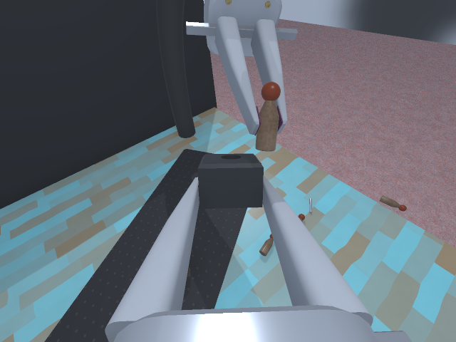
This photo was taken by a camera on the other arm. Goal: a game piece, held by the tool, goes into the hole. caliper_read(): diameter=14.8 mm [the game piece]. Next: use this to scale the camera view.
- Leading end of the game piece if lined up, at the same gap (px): (231, 149)
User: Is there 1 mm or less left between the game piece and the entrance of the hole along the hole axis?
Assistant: No
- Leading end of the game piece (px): (265, 149)
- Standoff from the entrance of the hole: 6.1 mm
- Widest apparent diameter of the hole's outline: 20 px
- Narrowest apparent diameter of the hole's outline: 4 px
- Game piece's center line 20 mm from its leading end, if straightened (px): (266, 121)
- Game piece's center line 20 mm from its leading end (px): (267, 121)
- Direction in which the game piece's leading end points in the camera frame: [-0.05, 0.96, 0.27]
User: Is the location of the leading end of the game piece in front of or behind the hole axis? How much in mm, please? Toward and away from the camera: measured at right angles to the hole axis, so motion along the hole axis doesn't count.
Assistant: Can't tell exactly from this view: probably between 3.0 mm in front and 11.0 mm behind. I'd look again from closer, or from another side.
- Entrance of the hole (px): (231, 157)
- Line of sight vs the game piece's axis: 79°
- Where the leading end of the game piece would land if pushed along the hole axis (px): (265, 157)
